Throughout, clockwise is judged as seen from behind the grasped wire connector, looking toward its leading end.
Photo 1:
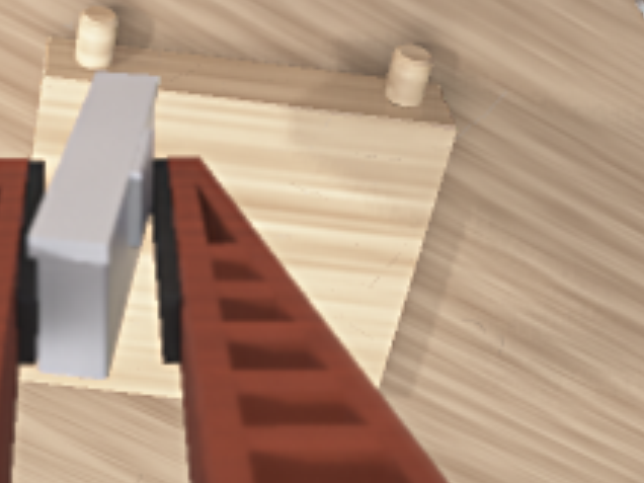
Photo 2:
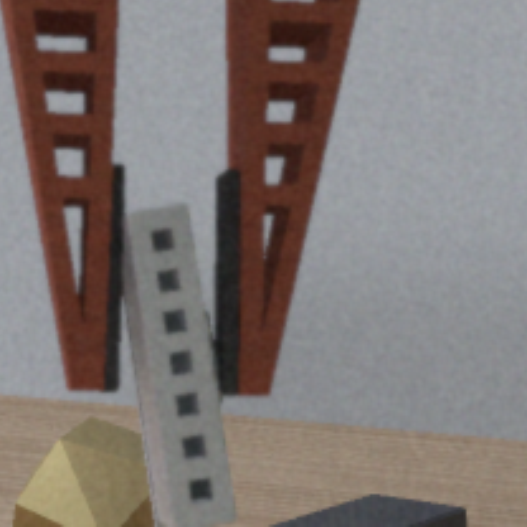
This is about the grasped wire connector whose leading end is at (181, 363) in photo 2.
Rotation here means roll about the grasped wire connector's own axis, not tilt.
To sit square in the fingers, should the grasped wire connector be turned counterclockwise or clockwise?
Counterclockwise
